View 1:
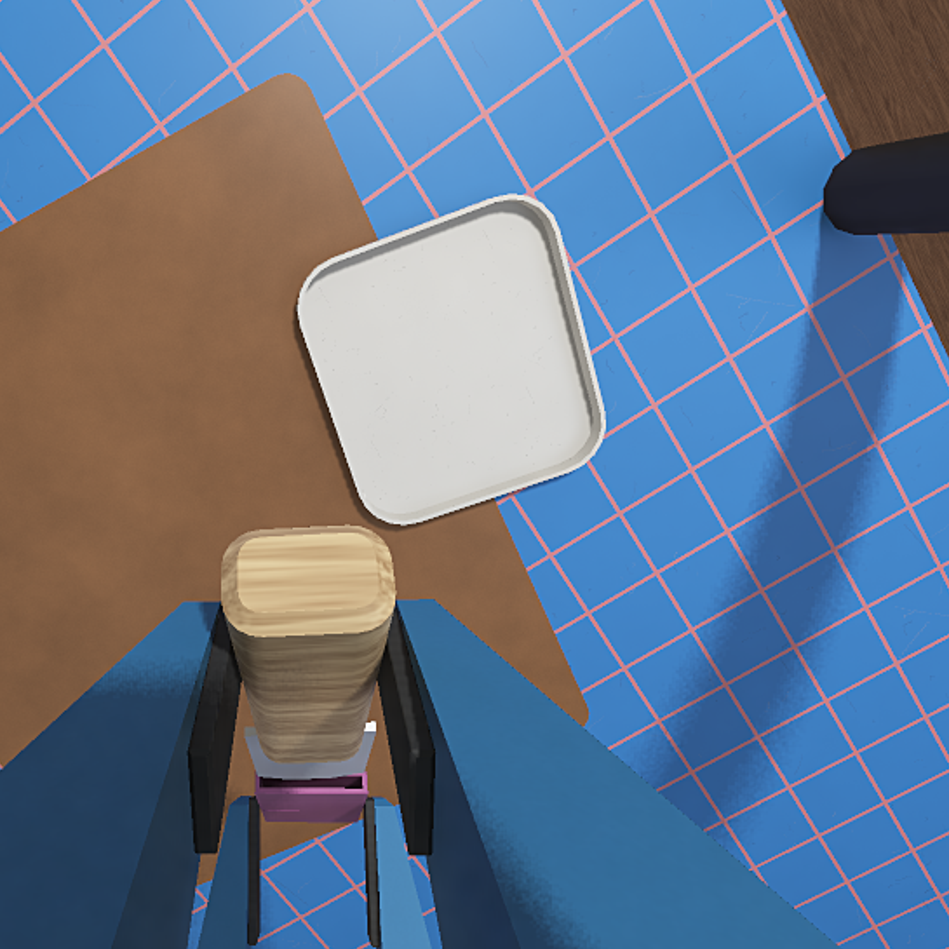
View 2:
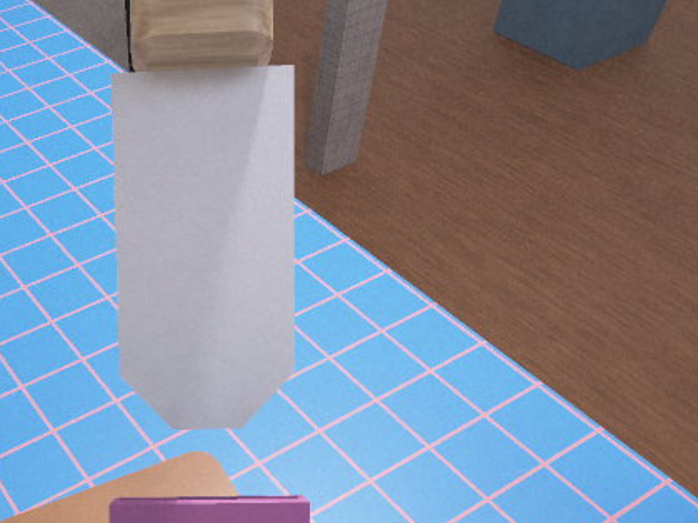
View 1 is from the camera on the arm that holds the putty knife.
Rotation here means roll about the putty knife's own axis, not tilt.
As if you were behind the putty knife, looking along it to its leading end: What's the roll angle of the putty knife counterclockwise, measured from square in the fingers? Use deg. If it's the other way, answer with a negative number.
2.3
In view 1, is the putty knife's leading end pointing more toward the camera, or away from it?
Away
